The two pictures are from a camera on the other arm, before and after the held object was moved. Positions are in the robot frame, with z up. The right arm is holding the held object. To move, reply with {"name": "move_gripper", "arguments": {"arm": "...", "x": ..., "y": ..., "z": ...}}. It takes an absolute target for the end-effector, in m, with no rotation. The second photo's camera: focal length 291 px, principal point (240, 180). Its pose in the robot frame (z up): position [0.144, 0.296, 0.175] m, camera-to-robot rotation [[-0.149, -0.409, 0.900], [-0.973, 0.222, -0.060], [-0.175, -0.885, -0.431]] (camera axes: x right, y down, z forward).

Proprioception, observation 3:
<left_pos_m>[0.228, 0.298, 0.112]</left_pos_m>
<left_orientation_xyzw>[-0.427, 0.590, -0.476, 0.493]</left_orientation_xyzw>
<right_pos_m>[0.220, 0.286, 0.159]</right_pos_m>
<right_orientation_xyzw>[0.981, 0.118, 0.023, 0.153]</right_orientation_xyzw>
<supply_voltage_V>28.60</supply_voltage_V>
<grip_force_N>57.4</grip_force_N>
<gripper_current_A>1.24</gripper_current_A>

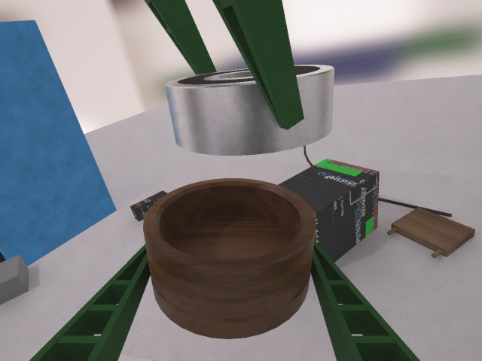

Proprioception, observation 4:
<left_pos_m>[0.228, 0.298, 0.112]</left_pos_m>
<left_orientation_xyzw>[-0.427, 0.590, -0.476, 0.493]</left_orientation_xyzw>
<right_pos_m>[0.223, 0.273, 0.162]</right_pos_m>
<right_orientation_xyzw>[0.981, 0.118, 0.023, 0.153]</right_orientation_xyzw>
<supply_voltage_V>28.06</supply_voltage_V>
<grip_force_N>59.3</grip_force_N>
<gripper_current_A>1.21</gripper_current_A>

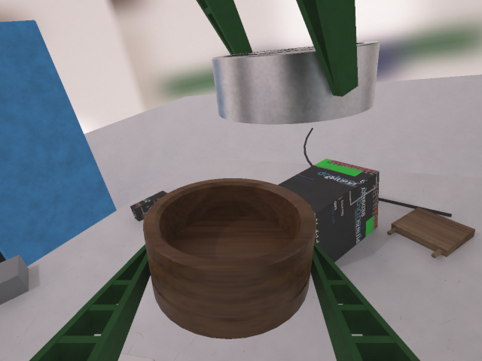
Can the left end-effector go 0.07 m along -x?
{"name": "move_gripper", "arguments": {"arm": "left", "x": 0.158, "y": 0.298, "z": 0.112}}
